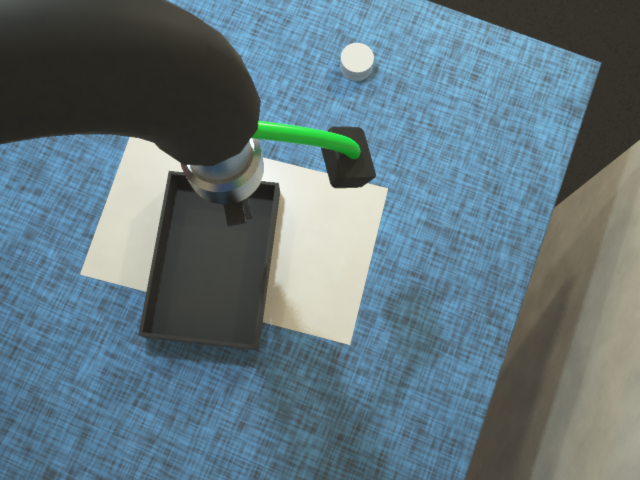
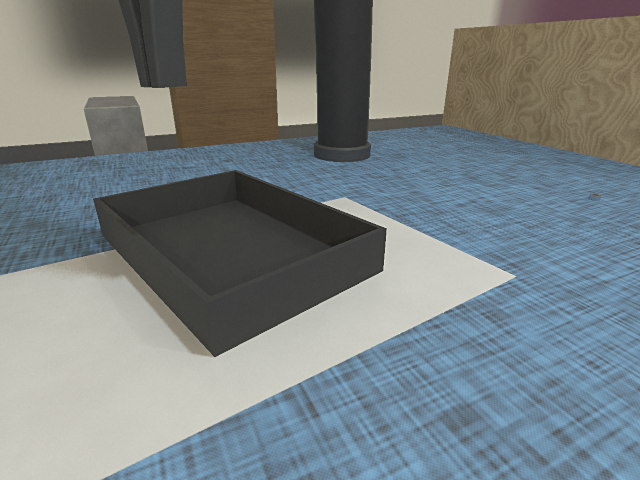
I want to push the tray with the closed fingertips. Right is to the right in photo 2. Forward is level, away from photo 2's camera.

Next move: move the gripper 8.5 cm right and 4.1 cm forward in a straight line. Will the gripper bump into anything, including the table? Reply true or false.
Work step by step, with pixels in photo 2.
Path of the gripper's tip: (164, 86) to (319, 81)
Height above the table: 12.9 cm to 12.9 cm
Nothing is in the way.
Answer: false
